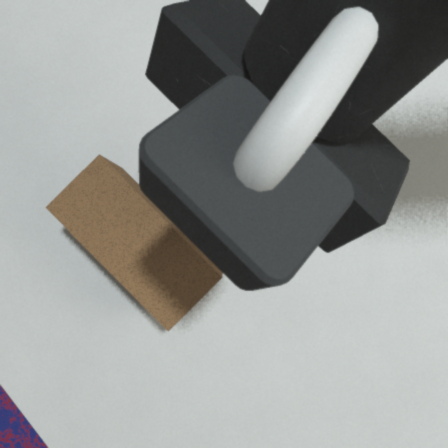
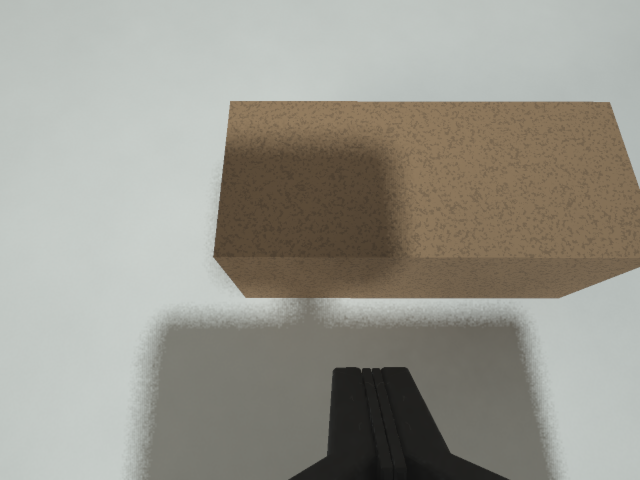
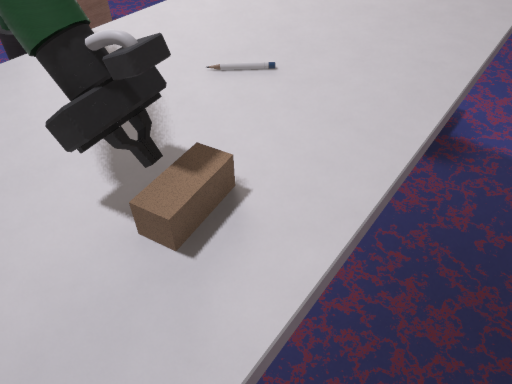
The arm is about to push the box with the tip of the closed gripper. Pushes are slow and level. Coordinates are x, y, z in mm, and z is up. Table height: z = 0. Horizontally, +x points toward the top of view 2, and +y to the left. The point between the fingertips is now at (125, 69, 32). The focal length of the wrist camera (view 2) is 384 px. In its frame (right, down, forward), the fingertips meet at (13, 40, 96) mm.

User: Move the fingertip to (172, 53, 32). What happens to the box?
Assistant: It slides along with almost no turn.
